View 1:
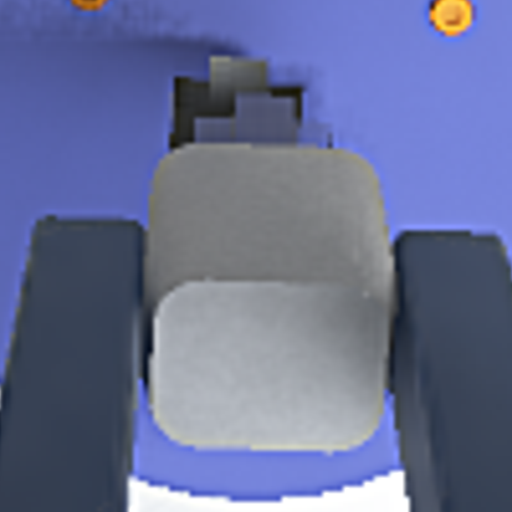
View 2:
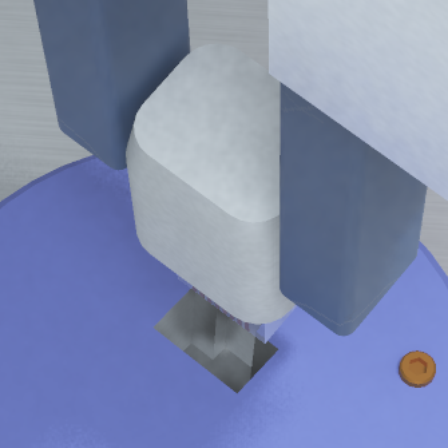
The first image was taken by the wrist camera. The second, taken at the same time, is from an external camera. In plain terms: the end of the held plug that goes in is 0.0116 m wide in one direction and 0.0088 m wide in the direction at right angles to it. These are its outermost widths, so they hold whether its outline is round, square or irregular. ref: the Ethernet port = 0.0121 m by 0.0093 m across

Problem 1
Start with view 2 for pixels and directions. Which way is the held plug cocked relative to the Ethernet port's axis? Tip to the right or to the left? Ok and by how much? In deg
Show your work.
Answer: Tip at [241, 288]
30 mm back along its center line: [236, 169]
If it were straight, that would be at [255, 141]
The difference has a component of 16.7 px to the left
At about 10.83 px/mm, that's 16.7 / 10.83 = 1.5 mm
Its tail end leans asin(1.5 / 30) = 3° that way, so its tip points to the right
Final answer: 3° right
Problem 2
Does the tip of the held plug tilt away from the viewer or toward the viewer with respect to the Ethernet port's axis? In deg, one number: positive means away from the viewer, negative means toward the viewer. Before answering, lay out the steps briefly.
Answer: Tip at [241, 288]
30 mm back along its center line: [236, 169]
If it were straight, that would be at [255, 141]
The difference has a component of 27.7 px toward the viewer
At about 9.38 px/mm, that's 27.7 / 9.38 = 3.0 mm
Its tail end leans asin(3.0 / 30) = 6° that way, so its tip points away from the viewer
Final answer: 6
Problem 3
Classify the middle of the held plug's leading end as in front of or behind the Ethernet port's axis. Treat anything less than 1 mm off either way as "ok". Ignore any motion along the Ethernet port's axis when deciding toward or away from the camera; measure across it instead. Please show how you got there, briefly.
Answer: View 2: tip at [241, 288], Ethernet port at [215, 338]
View 1: tip at [261, 153], Ethernet port at [236, 117]
Let g be the gap along the axis, d the offset away from view 2's camera, and s the offset to the right in view 2
s ≈ 2.2 mm
In view 2 it looks 5.3 mm out along the axis: 0.44 g + 0.9 d - 0.01 s = 5.3
In view 1 it looks 3.1 mm out along the axis: 0.27 g - 0.81 d - 0.52 s = 3.1
Solving: g = 13.6 mm, d = -0.7 mm
Final answer: ok
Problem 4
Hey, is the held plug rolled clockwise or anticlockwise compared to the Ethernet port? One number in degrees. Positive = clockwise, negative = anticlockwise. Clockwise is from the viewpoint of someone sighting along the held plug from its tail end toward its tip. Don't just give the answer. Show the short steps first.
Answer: Across its tip, its midline runs from [197, 256] to [284, 321]
Matched to the Ethernet port, that would run from [198, 255] to [283, 322]
So it's rolled about 1° anticlockwise
Final answer: -1
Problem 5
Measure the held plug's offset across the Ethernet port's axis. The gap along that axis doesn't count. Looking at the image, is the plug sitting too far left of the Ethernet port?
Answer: No
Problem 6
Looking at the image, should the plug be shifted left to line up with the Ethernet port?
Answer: Yes
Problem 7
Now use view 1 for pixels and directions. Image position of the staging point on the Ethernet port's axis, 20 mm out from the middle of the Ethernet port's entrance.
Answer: [235, 182]
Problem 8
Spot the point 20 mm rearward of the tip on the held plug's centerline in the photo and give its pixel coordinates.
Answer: [265, 254]
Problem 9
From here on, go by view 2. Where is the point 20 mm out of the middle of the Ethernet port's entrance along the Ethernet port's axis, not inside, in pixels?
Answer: [222, 252]
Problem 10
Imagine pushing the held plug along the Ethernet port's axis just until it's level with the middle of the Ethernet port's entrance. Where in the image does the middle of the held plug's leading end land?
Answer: [235, 345]
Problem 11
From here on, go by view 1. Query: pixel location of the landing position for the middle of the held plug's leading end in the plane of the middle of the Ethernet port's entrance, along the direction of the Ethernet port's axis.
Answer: [260, 111]
